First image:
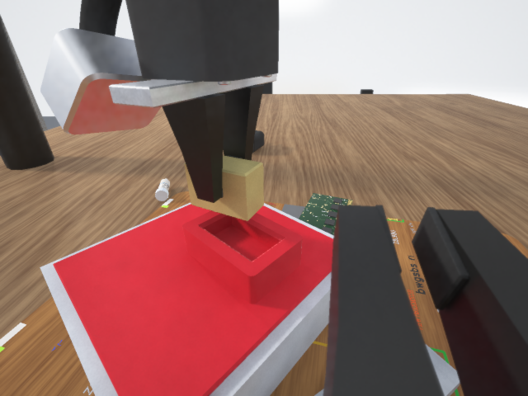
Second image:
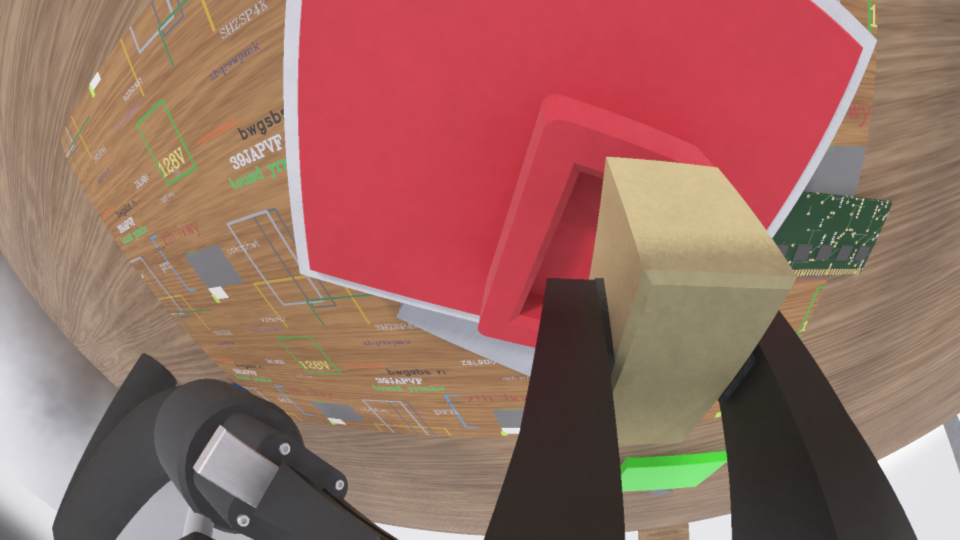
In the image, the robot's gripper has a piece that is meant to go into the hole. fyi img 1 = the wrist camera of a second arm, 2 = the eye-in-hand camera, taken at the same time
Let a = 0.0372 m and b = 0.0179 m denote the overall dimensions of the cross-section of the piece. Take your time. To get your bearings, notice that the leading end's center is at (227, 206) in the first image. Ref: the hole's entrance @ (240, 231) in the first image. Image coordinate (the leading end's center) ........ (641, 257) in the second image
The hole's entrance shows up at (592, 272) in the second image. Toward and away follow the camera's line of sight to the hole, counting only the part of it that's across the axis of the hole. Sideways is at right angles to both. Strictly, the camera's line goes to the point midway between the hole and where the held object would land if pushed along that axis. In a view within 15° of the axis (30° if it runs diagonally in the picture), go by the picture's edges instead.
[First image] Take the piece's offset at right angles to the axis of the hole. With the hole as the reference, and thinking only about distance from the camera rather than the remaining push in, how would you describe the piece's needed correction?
Closer to the camera

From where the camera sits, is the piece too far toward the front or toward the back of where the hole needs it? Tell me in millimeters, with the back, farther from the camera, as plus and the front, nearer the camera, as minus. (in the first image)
+12.3 mm

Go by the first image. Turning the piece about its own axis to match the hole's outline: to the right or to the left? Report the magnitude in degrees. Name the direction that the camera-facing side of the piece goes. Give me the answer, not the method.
Left, 16.0 deg

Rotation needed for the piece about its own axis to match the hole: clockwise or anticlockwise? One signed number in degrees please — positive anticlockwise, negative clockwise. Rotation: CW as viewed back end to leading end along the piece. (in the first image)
-16.0
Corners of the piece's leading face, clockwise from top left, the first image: (193, 205), (211, 193), (261, 206), (247, 221)
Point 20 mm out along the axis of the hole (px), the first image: (237, 199)
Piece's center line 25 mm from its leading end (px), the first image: (223, 164)
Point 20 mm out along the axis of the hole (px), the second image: (600, 347)
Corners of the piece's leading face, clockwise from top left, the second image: (610, 160), (708, 169), (658, 325), (584, 323)
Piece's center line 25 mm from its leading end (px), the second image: (672, 379)
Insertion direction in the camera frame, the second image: [0.14, -0.65, 0.75]
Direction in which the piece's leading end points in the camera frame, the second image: [0.14, -0.65, 0.75]
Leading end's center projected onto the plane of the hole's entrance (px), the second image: (632, 227)
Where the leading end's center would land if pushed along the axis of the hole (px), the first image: (228, 219)
